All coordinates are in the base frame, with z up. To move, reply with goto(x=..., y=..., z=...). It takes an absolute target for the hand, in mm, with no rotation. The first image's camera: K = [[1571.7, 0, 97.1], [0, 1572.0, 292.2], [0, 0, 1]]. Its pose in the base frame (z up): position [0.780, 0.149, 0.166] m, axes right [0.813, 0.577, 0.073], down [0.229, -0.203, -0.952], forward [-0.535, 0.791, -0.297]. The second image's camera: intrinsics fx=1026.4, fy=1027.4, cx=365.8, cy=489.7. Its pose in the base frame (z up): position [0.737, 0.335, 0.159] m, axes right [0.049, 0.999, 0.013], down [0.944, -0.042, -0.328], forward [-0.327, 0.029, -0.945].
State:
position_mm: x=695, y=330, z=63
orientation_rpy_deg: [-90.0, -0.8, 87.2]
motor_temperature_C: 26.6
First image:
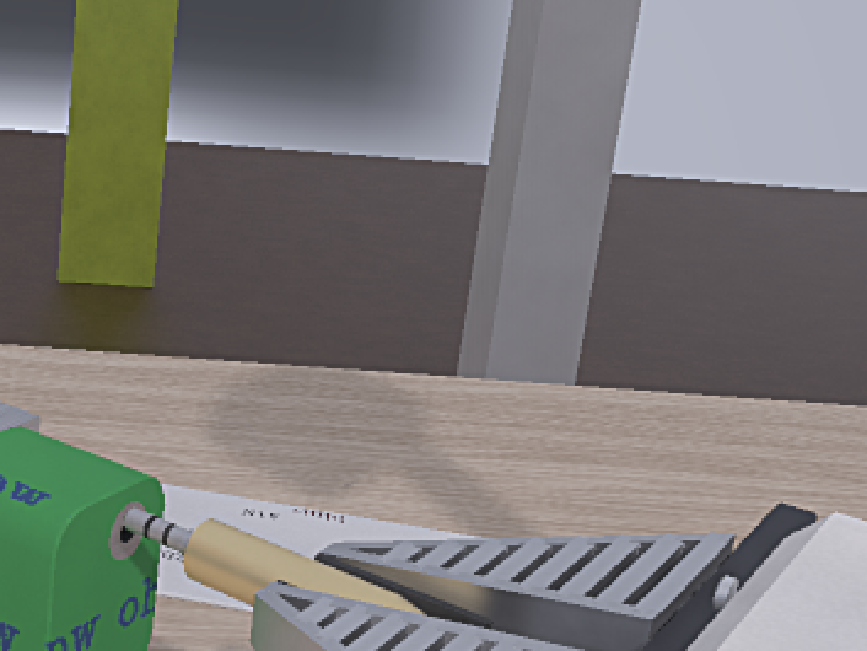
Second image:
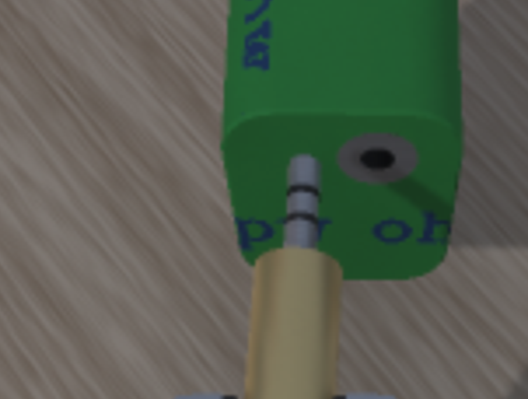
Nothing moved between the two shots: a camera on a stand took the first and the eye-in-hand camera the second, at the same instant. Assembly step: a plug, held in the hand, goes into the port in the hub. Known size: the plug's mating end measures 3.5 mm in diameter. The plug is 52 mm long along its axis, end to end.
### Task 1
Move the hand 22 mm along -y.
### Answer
goto(x=695, y=308, z=63)
